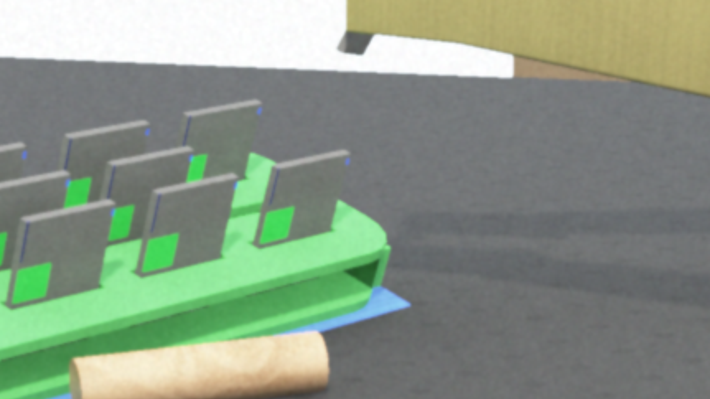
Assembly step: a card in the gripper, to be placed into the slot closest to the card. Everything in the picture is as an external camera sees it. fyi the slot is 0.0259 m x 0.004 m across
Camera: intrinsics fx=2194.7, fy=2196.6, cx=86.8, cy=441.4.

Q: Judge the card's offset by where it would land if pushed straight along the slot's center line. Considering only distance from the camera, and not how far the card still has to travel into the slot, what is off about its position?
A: It is too far from the camera
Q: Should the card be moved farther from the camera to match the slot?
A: No
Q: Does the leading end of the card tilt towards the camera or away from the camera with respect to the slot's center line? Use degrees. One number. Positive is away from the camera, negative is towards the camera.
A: -15
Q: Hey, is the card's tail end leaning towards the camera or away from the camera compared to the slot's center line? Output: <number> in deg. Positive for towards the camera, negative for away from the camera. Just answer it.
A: -15
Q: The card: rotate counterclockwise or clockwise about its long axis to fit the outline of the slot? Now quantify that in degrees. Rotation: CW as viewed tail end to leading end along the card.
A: Clockwise, 24 degrees
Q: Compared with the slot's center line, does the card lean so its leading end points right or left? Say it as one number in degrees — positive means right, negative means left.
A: -15
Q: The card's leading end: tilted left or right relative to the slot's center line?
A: Left
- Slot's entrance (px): (248, 209)
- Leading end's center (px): (349, 53)
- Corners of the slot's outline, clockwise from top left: (202, 214), (280, 196), (292, 204), (214, 221)
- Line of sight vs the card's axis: 86 degrees
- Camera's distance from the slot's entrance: 50.9 cm
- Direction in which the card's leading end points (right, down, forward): [-0.46, 0.85, 0.27]
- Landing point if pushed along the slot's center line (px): (308, 213)
